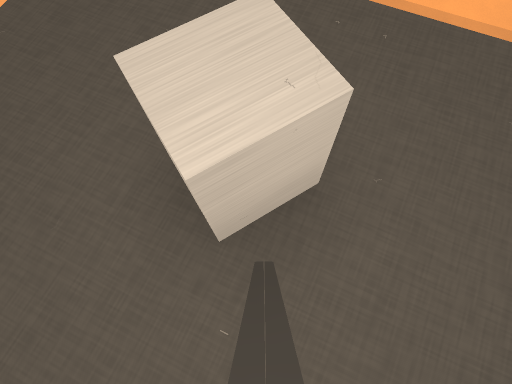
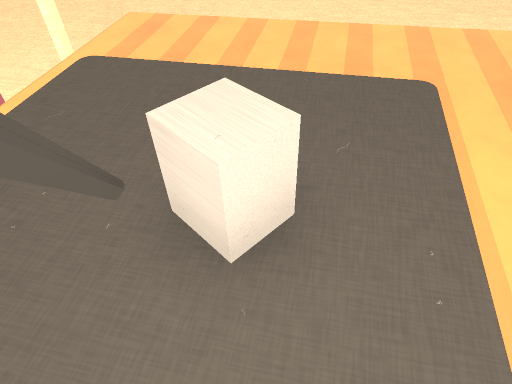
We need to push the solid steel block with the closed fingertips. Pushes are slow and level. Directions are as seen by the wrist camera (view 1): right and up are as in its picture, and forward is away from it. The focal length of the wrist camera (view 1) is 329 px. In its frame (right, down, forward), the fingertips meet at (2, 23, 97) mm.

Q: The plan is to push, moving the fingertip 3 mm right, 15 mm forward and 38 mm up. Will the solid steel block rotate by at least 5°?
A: Yes.

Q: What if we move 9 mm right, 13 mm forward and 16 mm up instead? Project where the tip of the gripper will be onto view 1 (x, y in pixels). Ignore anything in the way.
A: (290, 211)

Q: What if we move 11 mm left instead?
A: (225, 269)

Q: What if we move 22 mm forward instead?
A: (262, 255)

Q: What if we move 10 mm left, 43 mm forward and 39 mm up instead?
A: (237, 154)

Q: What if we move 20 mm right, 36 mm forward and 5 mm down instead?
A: (311, 261)
